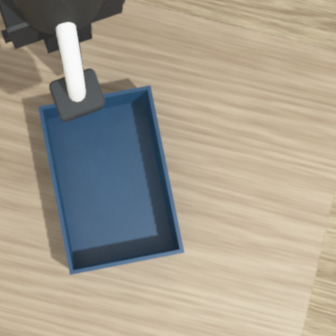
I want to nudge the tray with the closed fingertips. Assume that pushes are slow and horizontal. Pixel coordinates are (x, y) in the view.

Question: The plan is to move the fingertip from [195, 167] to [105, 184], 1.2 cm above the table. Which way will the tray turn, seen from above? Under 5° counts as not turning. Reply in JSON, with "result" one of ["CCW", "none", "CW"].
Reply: {"result": "none"}
